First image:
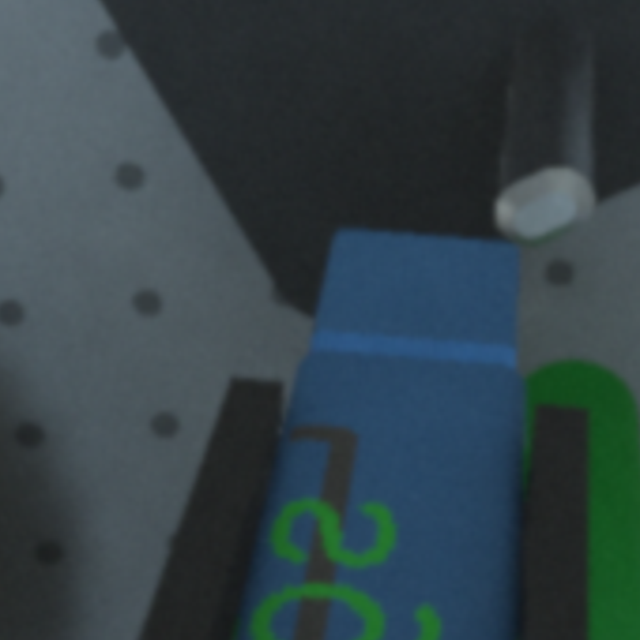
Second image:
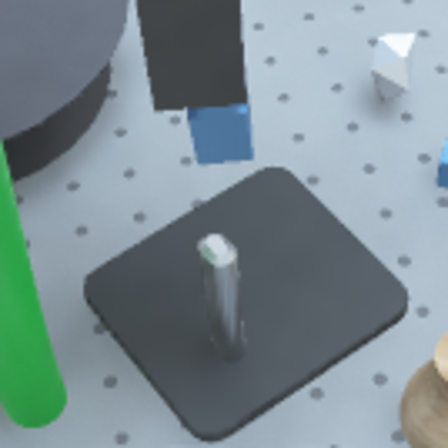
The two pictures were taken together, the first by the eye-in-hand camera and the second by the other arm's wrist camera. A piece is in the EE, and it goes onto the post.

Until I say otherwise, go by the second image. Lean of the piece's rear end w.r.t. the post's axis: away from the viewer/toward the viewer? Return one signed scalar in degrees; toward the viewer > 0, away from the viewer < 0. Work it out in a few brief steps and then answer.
Leading end at (224, 137)
10 mm back along its center line: (218, 105)
If it were straight, that would be at (220, 103)
The difference has a component of 0.7 px toward the viewer
At about 3.66 px/mm, that's 0.7 / 3.66 = 0.2 mm
Its rear end leans asin(0.2 / 10) = 1° that way, so its leading end points away from the viewer
Answer: 1

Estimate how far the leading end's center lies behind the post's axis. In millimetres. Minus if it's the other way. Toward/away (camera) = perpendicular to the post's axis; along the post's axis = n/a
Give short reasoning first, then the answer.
The second image: leading end at (224, 137), post at (216, 245)
The first image: leading end at (422, 300), post at (544, 214)
Let g be the gap along the axis, d the offset away from the second image's camera, and s the offset to the right in the second image
s ≈ 4.1 mm
In the second image it looks 21.9 mm out along the axis: 0.59 g + 0.81 d - 0.01 s = 21.9
In the first image it looks -9.1 mm across the axis (right is positive): -1.0 d + 0.01 s = -9.1
Solving: g = 24.6 mm, d = 9.1 mm
Answer: 9.1

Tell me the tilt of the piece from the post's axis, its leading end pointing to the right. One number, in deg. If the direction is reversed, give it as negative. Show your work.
Leading end at (224, 137)
10 mm back along its center line: (218, 105)
If it were straight, that would be at (220, 103)
The difference has a component of 2.5 px to the left
At about 5.1 px/mm, that's 2.5 / 5.1 = 0.5 mm
Its rear end leans asin(0.5 / 10) = 3° that way, so its leading end points to the right
Answer: 3

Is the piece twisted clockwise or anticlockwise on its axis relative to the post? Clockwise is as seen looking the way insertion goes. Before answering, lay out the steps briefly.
Across its leading end, its midline runs from (196, 140) to (252, 134)
Matched to the post, that would run from (201, 151) to (246, 123)
So it's rolled about 33° clockwise
Answer: clockwise
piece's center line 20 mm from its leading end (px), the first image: (402, 457)
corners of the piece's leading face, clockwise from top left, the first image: (335, 226), (521, 241), (506, 371), (324, 357)
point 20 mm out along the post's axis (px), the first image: (539, 323)
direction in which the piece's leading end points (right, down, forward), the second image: [0.09, 0.41, 0.91]
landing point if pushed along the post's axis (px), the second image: (231, 210)
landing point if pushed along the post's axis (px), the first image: (445, 168)
